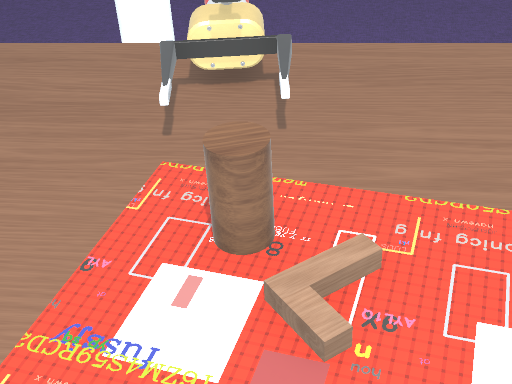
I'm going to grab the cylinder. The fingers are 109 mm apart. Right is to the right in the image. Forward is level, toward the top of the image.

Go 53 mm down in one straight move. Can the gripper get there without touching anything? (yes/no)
no
